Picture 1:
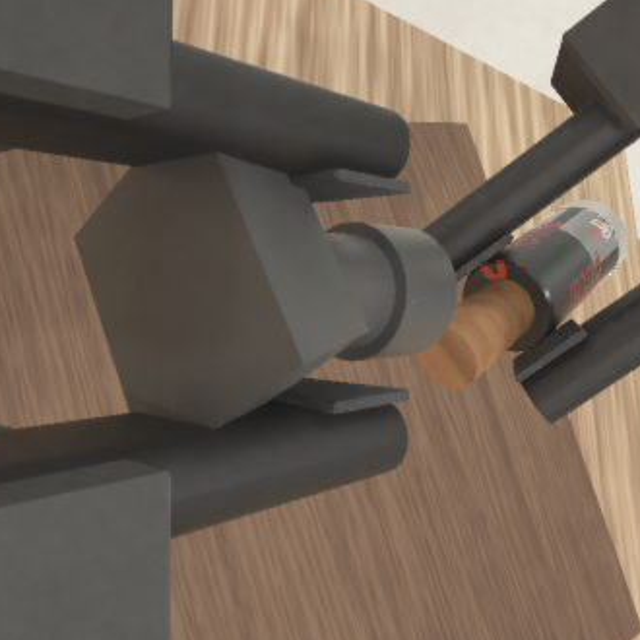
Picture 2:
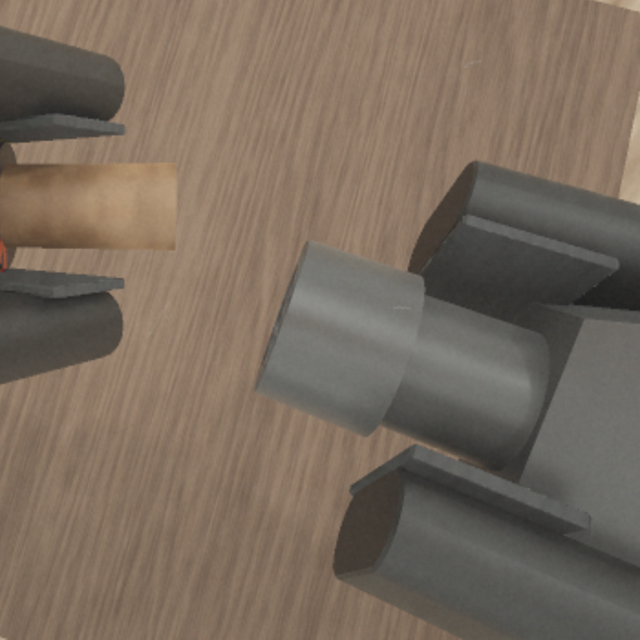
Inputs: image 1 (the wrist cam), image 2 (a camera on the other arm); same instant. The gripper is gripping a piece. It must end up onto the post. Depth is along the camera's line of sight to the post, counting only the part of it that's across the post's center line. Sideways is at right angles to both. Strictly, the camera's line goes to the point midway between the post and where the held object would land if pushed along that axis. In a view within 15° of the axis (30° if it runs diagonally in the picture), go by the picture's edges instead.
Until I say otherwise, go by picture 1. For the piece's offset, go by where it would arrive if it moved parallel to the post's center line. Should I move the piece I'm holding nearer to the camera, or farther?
I should move it farther.
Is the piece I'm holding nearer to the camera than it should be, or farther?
It's nearer than it should be.
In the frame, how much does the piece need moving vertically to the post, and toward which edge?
13.1 mm, toward the bottom edge
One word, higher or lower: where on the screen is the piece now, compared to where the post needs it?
higher
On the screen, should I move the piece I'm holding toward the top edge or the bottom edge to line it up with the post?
bottom
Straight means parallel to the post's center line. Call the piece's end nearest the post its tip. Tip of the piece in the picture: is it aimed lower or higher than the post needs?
lower
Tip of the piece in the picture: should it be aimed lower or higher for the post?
higher
